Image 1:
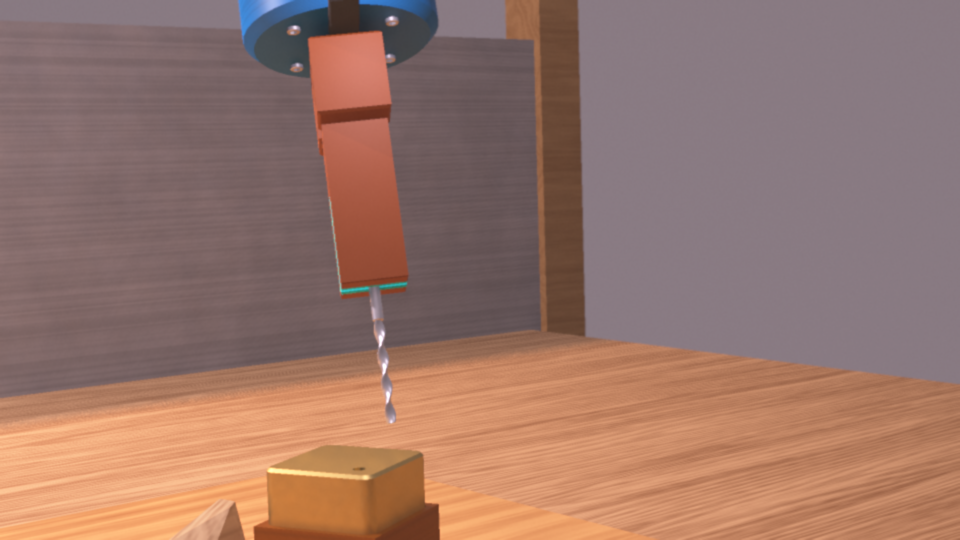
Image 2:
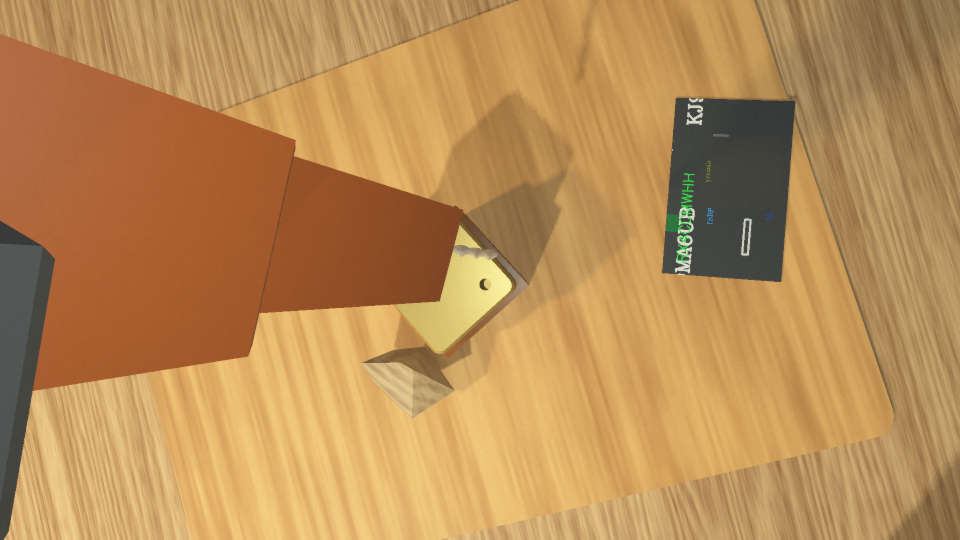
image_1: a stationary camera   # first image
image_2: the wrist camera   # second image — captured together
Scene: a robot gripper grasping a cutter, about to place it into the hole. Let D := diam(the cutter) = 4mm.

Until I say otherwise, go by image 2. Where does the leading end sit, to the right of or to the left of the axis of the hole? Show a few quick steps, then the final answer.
Leading end at (493, 255), hole at (485, 284)
Gap along the axis ≈ 15.9 mm
Pushed straight in, it lands at (496, 257)
Its miss has a component of 11.5 px right
Scale that way ≈ 2.49 px/mm
Offset = 11.5 / 2.49 = 4.6 mm
Answer: Right
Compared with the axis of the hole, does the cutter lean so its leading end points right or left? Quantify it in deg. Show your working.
Leading end at (493, 255)
20 mm back along its center line: (467, 252)
If it were straight, that would be at (487, 253)
The difference has a component of 20.9 px left
At about 3.1 px/mm, that's 20.9 / 3.1 = 6.7 mm
Its back end leans asin(6.7 / 20) = 20° that way, so its leading end points right
Answer: Right, 20°
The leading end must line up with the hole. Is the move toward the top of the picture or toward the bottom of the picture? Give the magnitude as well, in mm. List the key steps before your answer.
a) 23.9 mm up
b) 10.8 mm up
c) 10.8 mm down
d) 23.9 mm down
Leading end at (493, 255), hole at (485, 284)
Gap along the axis ≈ 15.9 mm
Pushed straight in, it lands at (496, 257)
Its miss has a component of 26.9 px toward the top of the picture
Scale that way ≈ 2.5 px/mm
Offset = 26.9 / 2.5 = 10.8 mm
Answer: c
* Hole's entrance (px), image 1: (359, 469)
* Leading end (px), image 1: (391, 423)
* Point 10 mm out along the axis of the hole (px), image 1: (358, 440)
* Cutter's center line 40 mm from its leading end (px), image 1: (377, 312)
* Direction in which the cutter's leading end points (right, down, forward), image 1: [0.14, 0.96, -0.24]
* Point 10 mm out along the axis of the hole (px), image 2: (482, 284)
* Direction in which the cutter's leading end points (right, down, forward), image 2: [0.45, 0.03, 0.89]
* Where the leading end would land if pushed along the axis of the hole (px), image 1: (393, 468)
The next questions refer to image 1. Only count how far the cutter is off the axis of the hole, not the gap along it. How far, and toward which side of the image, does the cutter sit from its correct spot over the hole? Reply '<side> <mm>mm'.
right 11.6mm
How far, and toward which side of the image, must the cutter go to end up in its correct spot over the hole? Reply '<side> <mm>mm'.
left 11.6mm
